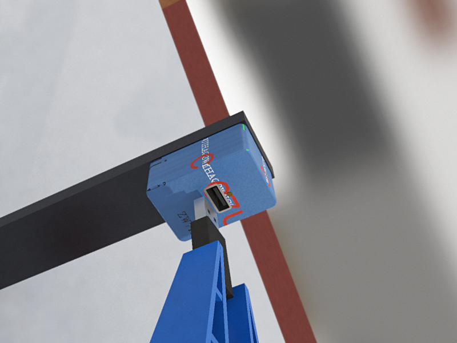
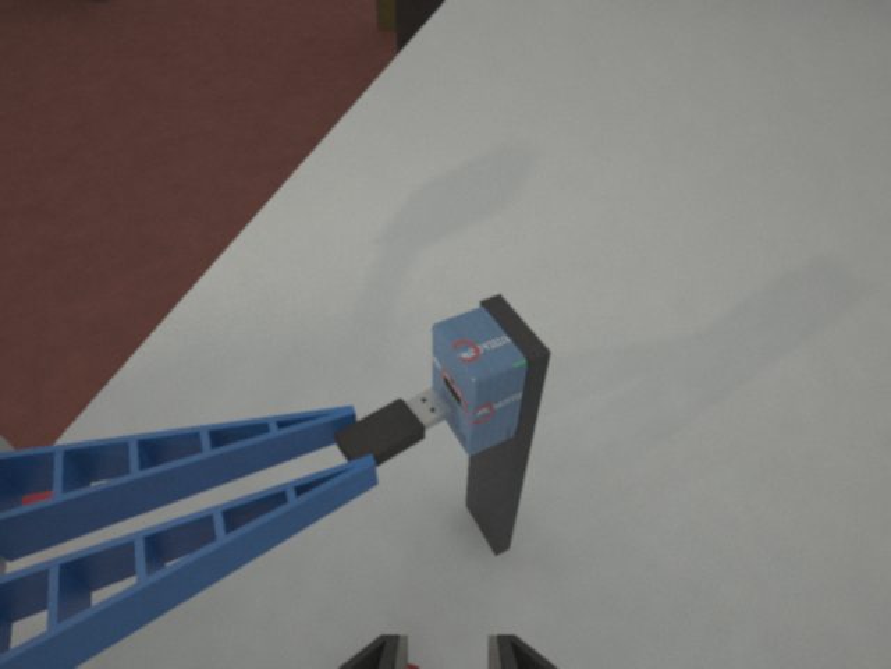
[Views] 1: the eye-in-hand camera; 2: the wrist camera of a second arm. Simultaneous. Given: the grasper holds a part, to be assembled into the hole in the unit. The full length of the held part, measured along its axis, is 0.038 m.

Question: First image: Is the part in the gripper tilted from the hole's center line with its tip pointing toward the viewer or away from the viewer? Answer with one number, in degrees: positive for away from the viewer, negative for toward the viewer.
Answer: -7
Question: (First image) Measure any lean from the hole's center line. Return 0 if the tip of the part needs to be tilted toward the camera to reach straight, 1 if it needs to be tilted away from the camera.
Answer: 1
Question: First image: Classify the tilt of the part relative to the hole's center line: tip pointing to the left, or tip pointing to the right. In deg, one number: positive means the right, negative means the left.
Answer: -4
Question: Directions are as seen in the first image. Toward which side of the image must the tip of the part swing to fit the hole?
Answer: Right
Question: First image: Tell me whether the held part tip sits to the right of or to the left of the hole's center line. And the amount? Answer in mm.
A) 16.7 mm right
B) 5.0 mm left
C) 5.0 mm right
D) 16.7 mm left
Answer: B
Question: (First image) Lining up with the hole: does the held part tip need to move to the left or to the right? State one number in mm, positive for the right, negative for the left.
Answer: 5.0
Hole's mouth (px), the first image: (217, 198)
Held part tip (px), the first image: (205, 207)
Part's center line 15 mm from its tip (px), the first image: (208, 236)
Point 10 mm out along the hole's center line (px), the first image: (218, 214)
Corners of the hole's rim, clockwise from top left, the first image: (205, 189), (216, 185), (229, 207), (219, 211)
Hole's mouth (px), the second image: (452, 390)
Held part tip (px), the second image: (441, 401)
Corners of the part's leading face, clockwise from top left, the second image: (431, 386), (451, 408), (451, 416), (431, 394)
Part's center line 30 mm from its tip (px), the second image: (368, 442)
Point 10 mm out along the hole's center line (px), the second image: (426, 401)
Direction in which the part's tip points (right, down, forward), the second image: [0.81, -0.41, 0.42]
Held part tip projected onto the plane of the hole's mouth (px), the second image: (450, 397)
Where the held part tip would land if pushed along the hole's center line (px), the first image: (205, 201)
